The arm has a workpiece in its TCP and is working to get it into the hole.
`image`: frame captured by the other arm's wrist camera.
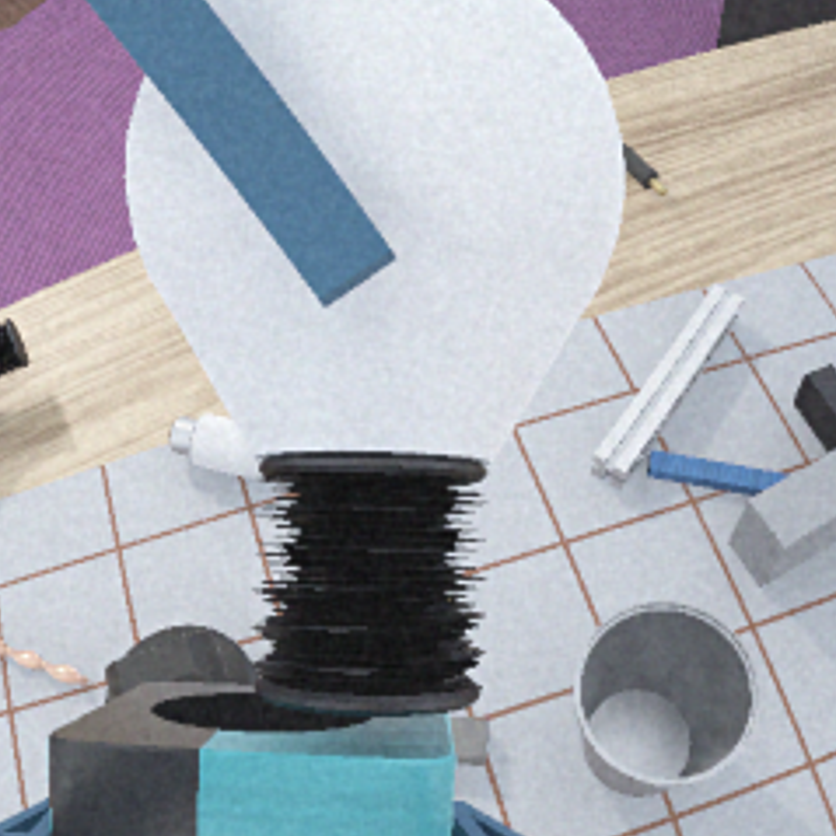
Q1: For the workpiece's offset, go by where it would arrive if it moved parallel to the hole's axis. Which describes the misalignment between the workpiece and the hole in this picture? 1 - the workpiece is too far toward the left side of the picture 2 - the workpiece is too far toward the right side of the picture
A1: 2

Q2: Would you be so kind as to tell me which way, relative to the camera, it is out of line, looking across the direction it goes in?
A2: Toward the camera

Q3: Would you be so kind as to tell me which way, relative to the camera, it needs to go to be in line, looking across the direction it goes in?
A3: Away from the camera
